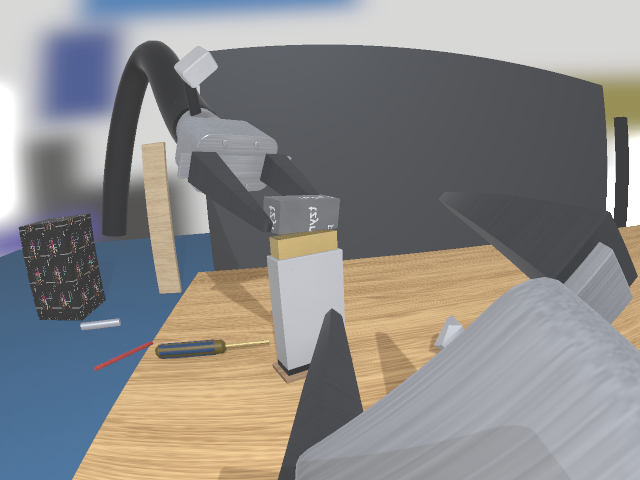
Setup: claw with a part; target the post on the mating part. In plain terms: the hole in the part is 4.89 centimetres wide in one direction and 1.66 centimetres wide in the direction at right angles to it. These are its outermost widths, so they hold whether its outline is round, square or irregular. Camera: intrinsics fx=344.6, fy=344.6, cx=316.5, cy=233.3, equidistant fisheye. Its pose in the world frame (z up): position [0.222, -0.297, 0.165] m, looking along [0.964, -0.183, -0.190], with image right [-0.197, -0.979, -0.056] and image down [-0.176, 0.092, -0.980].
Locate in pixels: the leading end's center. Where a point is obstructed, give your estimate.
(301, 228)

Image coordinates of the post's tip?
(303, 233)

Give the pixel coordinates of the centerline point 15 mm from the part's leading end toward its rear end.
(302, 208)

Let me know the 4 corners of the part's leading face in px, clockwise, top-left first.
(262, 228), (319, 222), (337, 228), (278, 235)

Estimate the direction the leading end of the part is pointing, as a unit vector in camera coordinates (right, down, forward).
[-0.07, 0.97, 0.23]

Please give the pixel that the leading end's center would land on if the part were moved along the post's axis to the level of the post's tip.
(301, 233)

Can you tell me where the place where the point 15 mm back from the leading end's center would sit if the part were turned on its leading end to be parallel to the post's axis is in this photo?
(299, 208)

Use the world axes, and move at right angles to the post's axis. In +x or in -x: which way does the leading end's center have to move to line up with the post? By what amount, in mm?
Hard to tell from this view: probably between 13 mm -x and 0 mm. A closer look or another angle would help.

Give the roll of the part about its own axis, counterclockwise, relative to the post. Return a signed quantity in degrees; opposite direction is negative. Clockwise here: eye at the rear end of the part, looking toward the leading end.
11

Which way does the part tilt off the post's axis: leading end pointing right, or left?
Left

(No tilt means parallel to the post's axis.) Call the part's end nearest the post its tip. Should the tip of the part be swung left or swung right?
It should be swung right.

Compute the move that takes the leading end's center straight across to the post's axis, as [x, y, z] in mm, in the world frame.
[-2.0, -1.2, 0.0]

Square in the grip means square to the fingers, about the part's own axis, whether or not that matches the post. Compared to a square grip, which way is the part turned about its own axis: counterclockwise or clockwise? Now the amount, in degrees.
0 degrees

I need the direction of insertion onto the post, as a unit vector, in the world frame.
[0.00, 0.00, -1.00]

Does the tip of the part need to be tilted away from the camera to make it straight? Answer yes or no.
no

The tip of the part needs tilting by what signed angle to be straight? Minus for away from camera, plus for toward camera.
+3°

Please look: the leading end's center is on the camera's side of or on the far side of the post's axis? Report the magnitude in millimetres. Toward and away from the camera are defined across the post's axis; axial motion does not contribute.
Can't tell exactly from this view: somewhere between 2 mm to the camera's side and 15 mm to the far side. I'd look again from closer, or from another side.

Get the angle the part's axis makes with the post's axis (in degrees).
8
